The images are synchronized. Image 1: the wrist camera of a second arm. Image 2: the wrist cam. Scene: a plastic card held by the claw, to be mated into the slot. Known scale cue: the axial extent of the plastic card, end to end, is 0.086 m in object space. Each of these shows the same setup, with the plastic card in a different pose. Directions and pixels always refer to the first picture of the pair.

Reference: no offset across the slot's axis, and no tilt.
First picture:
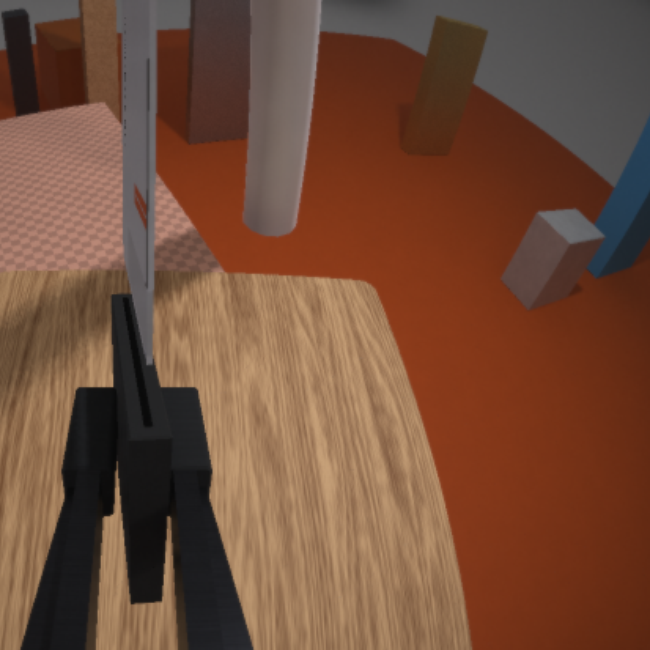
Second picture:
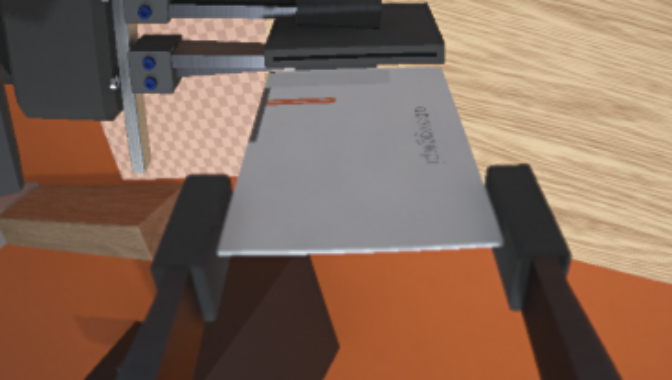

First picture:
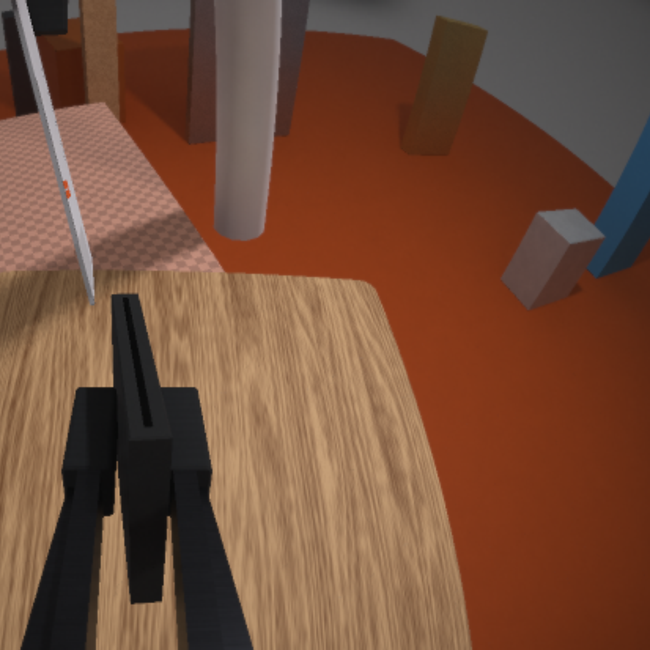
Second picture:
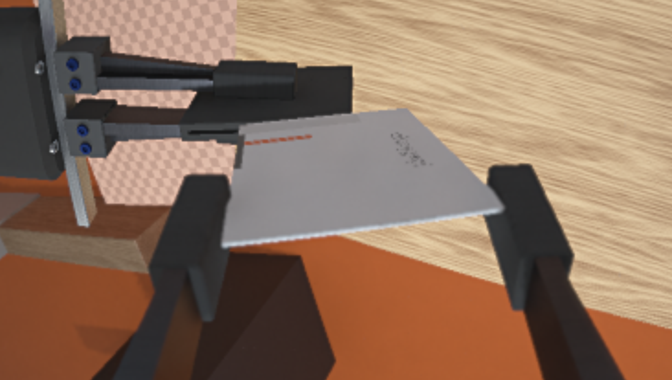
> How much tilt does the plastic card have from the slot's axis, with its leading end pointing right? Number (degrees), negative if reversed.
13
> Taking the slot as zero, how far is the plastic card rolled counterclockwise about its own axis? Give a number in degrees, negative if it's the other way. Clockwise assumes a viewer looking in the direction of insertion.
1
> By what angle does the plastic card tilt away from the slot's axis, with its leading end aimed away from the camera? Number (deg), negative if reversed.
-9
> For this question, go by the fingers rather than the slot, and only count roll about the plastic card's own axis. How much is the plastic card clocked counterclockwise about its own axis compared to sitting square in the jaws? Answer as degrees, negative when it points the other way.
2
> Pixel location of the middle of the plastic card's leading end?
[91, 277]
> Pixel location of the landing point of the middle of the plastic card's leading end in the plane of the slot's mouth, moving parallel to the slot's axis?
[92, 307]

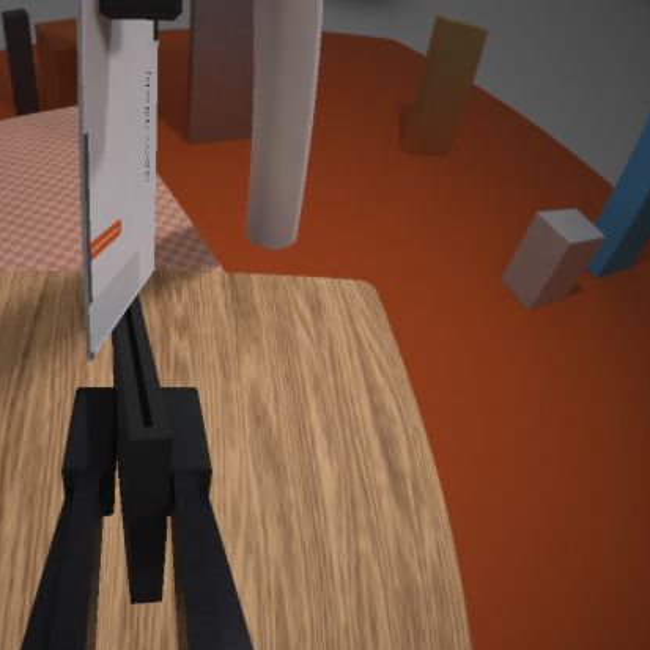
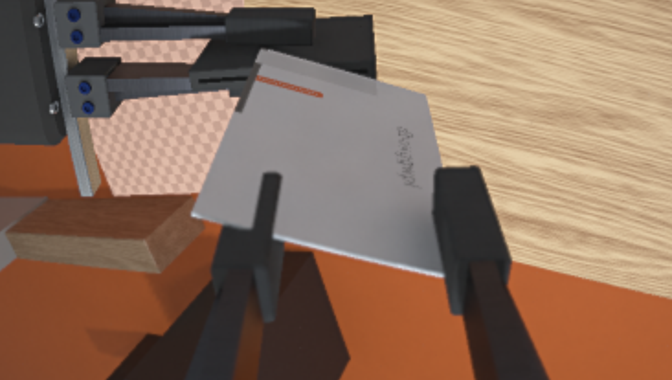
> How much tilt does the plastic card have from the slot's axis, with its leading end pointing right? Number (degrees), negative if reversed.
0
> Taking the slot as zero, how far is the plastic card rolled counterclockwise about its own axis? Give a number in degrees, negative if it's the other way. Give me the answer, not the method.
-20
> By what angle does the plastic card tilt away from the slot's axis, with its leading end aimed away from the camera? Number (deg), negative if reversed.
0
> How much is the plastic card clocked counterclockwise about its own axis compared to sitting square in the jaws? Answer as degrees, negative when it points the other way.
-19
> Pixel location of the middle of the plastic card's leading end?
[126, 307]
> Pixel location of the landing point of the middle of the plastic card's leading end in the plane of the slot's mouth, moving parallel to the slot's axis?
[126, 308]
